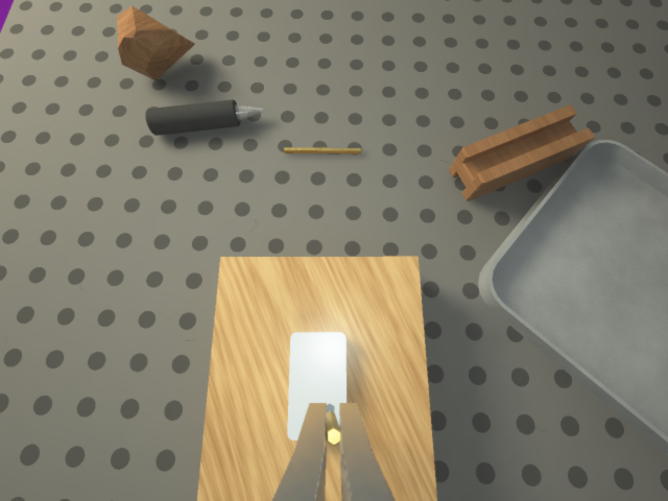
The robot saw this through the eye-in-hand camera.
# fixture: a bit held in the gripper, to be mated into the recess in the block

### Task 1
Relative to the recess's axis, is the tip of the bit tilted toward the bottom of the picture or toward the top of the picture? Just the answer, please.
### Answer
down
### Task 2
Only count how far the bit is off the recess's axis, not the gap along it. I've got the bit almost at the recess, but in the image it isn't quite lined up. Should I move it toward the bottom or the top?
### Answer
top
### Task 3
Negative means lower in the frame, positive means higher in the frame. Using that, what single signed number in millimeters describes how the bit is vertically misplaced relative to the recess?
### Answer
-1 mm
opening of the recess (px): x=329, y=409
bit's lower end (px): x=330, y=416
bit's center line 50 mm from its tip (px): x=333, y=432
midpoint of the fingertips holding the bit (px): x=333, y=422
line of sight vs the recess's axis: 10°
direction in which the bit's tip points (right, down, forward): [-0.03, 0.37, 0.93]
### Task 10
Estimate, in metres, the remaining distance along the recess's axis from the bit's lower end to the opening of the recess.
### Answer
Unclear from nearly end-on: probably 0.005 to 0.024 m. A look from the side would settle it.
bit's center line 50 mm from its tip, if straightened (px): x=329, y=448
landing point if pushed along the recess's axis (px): x=330, y=410
